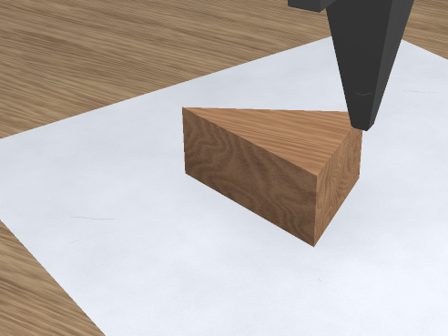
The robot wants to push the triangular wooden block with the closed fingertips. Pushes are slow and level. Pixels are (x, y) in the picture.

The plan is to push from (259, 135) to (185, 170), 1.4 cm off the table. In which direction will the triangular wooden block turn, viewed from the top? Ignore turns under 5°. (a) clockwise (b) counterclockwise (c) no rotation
b
